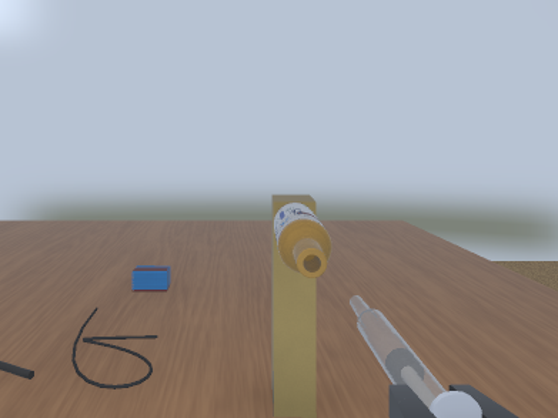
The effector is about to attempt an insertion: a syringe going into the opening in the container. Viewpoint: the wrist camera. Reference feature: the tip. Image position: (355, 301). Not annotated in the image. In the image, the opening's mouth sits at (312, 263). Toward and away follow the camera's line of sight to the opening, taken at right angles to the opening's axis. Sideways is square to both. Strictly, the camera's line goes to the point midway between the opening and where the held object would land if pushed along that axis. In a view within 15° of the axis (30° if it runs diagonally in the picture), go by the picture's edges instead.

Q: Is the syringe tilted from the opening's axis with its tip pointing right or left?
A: Left
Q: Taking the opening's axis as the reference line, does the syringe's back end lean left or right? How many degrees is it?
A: Right, 2°
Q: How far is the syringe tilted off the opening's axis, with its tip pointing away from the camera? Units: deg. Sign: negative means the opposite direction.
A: -2
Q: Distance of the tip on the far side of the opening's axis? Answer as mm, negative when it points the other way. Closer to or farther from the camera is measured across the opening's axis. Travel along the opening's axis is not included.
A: +18.5
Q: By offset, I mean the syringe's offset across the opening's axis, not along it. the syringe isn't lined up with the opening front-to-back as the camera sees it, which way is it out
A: back, away from the camera
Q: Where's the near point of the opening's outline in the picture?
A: (307, 255)
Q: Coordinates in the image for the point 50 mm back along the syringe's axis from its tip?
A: (396, 357)
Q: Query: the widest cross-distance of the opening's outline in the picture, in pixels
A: 18 px
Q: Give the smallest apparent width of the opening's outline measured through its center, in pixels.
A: 18 px
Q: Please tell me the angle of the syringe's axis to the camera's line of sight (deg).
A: 21°
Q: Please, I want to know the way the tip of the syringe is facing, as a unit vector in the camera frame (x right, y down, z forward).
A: [0.00, 0.00, 1.00]
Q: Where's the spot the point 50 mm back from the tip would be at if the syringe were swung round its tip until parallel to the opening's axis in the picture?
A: (387, 354)
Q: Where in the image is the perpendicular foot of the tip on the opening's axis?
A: (312, 265)
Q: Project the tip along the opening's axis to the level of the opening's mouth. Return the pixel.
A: (354, 299)
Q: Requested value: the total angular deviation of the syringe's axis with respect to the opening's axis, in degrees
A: 3°
